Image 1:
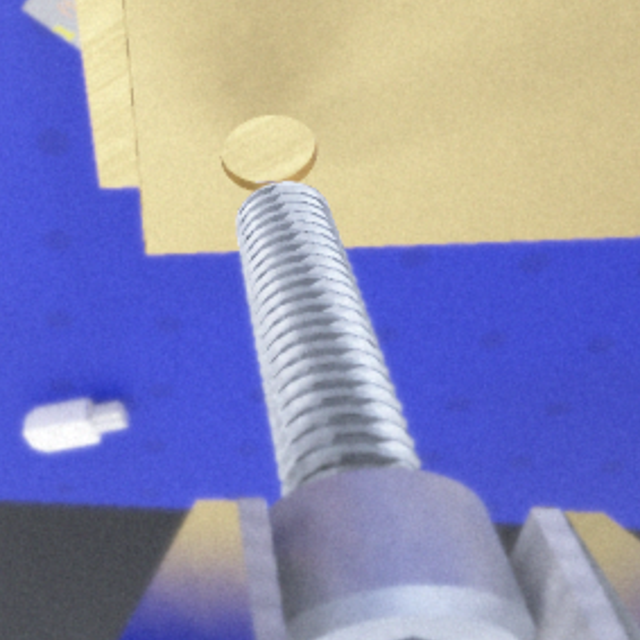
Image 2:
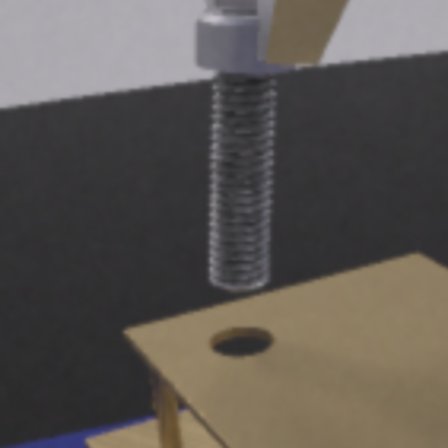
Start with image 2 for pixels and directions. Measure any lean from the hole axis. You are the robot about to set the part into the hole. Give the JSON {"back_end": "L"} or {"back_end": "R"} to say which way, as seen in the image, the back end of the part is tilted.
{"back_end": "R"}
